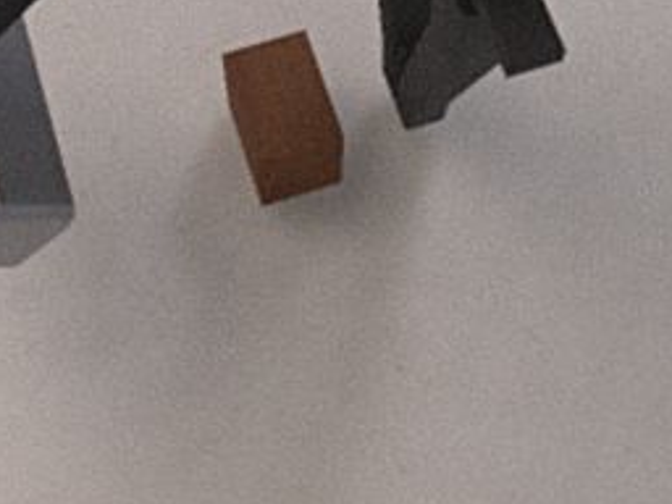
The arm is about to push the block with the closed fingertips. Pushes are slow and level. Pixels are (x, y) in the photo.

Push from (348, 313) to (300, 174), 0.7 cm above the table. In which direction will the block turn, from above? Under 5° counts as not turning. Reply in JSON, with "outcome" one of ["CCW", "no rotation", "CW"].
{"outcome": "no rotation"}
